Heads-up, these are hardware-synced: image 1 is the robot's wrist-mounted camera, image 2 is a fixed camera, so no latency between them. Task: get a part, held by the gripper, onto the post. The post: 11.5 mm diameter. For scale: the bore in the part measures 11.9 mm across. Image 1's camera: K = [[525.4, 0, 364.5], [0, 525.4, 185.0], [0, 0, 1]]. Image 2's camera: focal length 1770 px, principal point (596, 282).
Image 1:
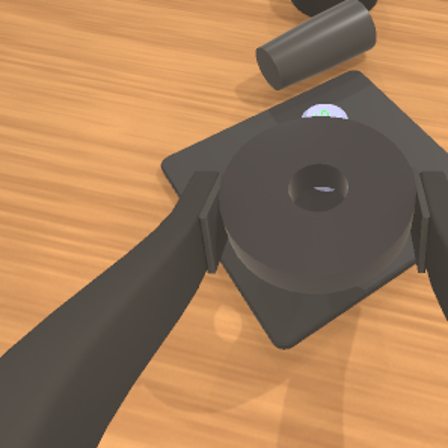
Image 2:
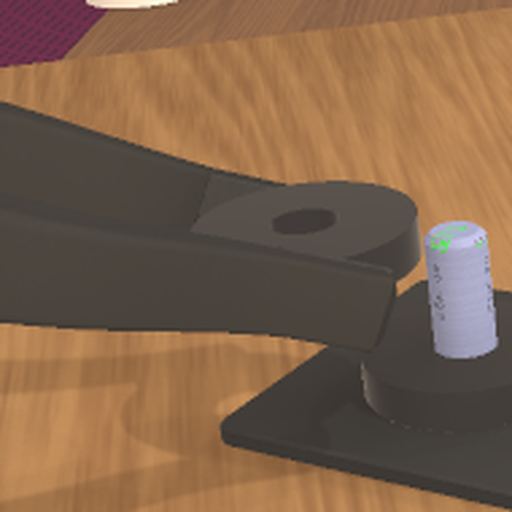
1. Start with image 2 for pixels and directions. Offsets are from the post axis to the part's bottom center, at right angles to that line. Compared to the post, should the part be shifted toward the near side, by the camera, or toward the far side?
Toward the far side, 8.4 mm.
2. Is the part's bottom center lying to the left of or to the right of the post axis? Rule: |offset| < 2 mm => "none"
left
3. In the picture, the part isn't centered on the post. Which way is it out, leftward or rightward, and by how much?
Leftward, 26.0 mm
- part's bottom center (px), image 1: (320, 209)
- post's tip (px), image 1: (324, 116)
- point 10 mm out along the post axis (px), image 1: (322, 85)
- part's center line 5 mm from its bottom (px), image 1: (319, 195)
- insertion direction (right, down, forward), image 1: [-0.02, 0.60, 0.80]
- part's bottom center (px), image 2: (309, 263)
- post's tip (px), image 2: (454, 230)
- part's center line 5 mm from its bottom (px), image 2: (306, 237)
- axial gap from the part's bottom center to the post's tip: 0.2 mm
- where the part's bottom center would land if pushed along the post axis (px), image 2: (310, 264)
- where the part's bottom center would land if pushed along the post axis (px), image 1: (320, 209)
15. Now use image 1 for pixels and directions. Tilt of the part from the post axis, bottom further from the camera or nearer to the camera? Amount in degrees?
0°
